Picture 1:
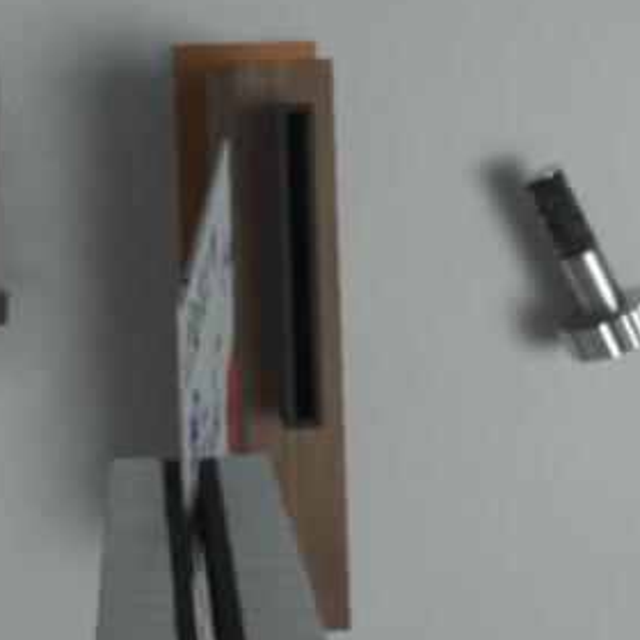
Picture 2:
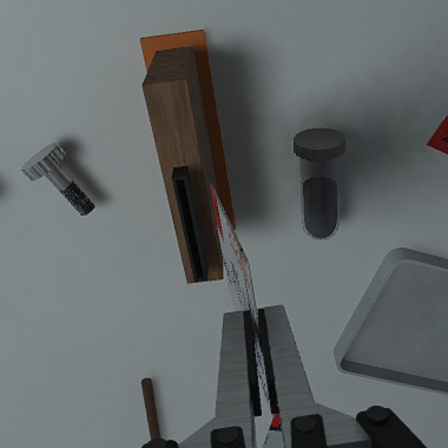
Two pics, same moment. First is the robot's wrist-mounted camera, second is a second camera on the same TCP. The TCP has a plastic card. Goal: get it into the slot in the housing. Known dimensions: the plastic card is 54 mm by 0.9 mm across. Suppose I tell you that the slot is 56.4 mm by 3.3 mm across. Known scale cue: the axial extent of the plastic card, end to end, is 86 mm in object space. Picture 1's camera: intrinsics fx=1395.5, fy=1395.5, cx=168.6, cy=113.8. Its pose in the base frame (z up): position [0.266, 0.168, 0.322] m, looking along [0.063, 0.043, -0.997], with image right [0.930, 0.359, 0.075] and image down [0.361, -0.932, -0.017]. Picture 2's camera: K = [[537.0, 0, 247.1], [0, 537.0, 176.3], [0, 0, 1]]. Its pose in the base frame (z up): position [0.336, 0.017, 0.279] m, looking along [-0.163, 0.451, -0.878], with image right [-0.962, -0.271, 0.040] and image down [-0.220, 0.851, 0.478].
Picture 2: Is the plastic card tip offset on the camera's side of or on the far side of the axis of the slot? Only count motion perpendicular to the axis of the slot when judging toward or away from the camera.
camera's side
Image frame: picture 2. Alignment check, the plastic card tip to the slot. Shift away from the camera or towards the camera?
away
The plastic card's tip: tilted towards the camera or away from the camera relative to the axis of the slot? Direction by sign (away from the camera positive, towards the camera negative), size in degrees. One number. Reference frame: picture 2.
14
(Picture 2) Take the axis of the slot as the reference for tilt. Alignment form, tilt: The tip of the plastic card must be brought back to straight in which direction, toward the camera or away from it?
The tip must be brought back 14° toward the camera.
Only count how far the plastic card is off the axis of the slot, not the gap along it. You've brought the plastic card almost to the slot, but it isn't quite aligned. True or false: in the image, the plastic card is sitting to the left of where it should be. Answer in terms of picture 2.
False
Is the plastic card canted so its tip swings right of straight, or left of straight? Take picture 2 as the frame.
Left
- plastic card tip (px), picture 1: (229, 290)
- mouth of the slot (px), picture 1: (300, 265)
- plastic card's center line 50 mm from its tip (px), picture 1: (209, 406)
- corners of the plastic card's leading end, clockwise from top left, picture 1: (223, 147), (228, 147), (236, 428), (231, 428)
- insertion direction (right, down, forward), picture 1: [-0.07, 0.02, 1.00]
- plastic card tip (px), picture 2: (220, 238)
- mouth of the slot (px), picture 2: (190, 232)
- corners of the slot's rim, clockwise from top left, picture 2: (176, 180), (183, 179), (203, 278), (197, 278)
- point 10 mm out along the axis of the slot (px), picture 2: (189, 244)
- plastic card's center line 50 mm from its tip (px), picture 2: (239, 289)
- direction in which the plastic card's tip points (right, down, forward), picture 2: [-0.19, -0.25, 0.95]
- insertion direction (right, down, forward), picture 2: [-0.04, -0.48, 0.88]
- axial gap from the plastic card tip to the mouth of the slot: 12.5 mm
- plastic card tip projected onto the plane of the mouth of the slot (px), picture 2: (220, 223)
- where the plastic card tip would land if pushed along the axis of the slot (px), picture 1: (221, 283)
